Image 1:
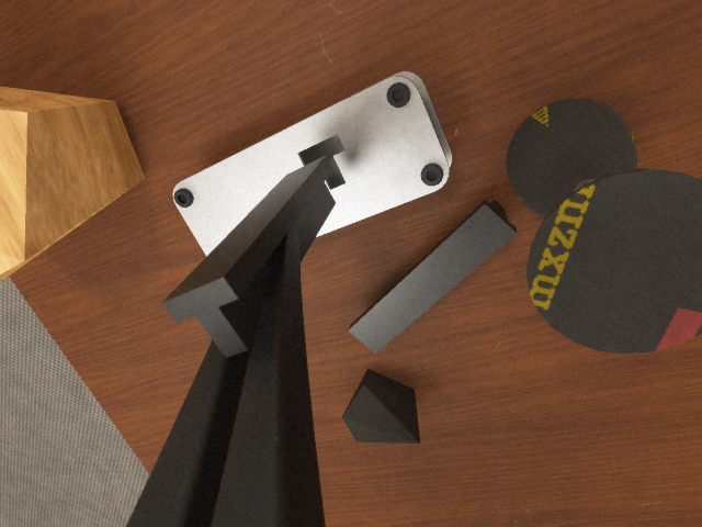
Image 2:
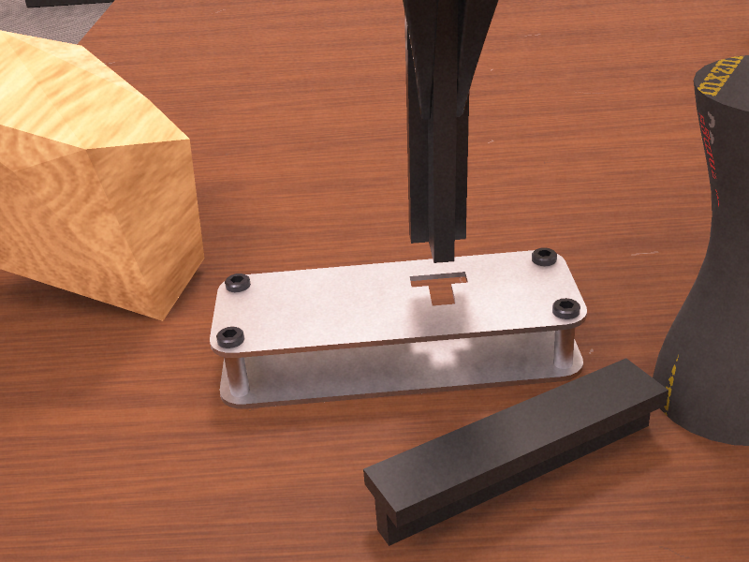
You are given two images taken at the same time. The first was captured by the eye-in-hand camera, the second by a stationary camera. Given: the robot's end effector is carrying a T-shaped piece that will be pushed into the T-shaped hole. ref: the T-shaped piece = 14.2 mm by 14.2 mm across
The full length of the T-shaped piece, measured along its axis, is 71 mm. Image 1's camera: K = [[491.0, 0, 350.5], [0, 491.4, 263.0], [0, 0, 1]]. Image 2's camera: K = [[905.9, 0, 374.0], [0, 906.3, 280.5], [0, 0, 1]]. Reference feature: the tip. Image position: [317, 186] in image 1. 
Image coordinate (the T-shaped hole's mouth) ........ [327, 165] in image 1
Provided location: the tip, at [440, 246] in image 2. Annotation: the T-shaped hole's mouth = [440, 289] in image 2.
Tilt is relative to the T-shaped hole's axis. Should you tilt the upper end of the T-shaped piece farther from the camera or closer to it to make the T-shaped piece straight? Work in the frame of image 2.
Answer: farther
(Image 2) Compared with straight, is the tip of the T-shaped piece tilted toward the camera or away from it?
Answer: The tip is tilted 3.2° away from the camera.
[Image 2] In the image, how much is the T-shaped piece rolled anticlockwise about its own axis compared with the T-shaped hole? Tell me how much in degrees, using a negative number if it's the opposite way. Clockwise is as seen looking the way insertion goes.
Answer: +1.4
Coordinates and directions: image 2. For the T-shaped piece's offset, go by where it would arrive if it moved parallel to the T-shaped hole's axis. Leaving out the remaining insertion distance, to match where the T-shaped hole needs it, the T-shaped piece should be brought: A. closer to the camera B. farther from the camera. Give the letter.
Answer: B
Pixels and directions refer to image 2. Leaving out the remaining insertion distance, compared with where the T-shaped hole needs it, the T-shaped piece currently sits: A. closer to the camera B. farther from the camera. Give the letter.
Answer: A
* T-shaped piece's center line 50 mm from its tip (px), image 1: [258, 265]
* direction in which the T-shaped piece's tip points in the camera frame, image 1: [0.19, -0.47, 0.86]
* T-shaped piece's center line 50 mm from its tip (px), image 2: [440, 59]
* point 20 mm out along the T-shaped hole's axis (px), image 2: [438, 223]
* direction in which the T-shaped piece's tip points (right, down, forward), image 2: [0.04, 0.81, 0.58]
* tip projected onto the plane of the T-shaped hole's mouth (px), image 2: [441, 294]
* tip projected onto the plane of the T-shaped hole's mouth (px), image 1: [330, 173]
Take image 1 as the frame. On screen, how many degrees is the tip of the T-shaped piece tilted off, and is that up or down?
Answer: 2.5°, up
